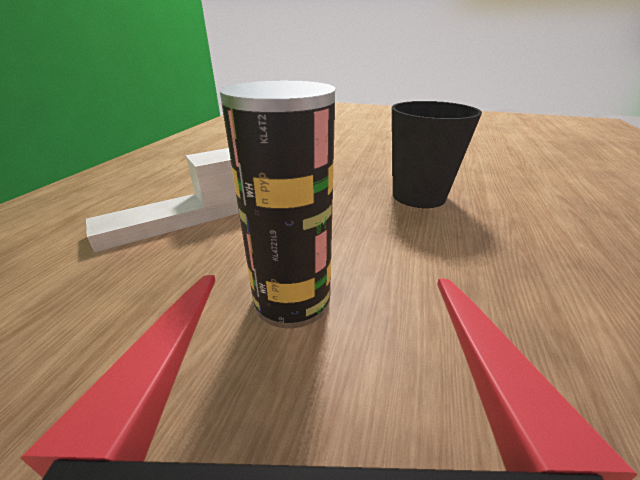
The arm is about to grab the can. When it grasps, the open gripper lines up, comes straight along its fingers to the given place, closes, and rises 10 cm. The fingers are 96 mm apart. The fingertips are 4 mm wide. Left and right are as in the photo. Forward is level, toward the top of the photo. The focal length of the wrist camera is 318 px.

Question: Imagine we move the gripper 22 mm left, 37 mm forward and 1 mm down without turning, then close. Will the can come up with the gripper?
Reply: No

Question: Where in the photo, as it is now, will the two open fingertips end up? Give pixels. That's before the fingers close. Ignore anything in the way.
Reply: (192, 233) and (373, 236)

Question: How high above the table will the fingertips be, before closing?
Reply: 66 mm

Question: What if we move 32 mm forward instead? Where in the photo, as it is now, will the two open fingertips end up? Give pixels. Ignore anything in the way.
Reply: (231, 237) and (418, 240)

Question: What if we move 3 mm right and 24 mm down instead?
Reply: (231, 317) and (434, 320)

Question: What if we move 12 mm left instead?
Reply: (188, 277) and (410, 281)

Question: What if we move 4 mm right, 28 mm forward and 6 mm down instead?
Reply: (240, 250) and (426, 253)

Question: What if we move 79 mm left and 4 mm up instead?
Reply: (28, 270) and (252, 273)

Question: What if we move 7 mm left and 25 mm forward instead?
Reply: (215, 245) and (408, 247)

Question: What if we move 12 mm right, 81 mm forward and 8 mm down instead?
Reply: (269, 206) and (415, 208)
